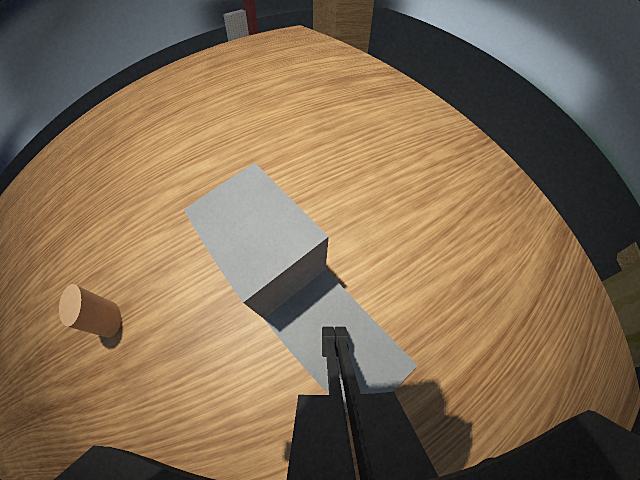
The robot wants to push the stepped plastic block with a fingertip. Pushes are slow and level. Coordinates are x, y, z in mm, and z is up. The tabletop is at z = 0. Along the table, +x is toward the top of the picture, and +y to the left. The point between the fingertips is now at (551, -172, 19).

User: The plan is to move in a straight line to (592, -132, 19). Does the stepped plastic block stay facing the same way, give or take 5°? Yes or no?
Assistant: Yes

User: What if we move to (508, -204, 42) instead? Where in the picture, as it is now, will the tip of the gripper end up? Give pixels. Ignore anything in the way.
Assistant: (396, 405)

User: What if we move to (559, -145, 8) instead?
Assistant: (291, 326)
